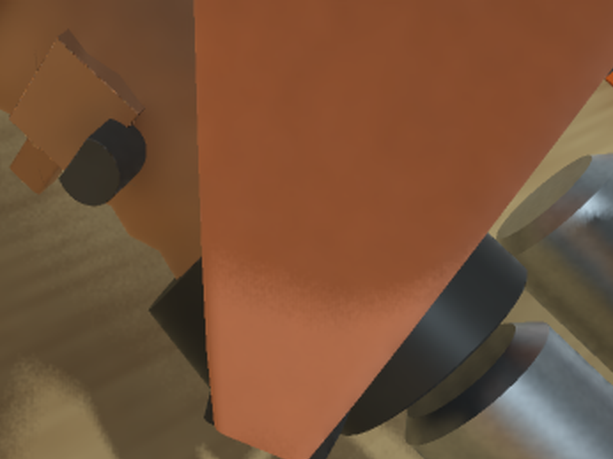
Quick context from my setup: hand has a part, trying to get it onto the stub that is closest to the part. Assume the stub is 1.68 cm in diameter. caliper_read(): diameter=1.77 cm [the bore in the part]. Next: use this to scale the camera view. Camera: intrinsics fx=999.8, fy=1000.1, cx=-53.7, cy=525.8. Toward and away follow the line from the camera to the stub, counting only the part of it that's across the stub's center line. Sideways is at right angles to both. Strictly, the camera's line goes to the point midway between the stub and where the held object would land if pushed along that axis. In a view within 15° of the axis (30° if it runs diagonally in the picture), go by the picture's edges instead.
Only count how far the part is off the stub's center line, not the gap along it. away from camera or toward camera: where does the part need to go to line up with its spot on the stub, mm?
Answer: toward camera, 2.2 mm

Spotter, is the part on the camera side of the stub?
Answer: No

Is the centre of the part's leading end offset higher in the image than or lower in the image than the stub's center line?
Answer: Lower

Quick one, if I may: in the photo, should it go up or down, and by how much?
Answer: Up, 0.8 mm

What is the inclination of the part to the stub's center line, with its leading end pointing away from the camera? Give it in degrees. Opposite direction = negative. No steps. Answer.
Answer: -1

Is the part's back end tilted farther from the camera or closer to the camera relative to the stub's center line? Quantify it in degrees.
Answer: 1° farther
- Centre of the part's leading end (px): x=428, y=354
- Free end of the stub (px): x=459, y=370
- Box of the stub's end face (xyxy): [406, 323, 515, 417]
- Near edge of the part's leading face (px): x=450, y=375
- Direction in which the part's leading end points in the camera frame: [0.74, 0.67, 0.03]
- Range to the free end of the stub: 11.5 cm
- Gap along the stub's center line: 2.8 mm
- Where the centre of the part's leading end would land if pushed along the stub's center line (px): x=447, y=372
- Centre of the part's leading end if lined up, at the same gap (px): x=439, y=352
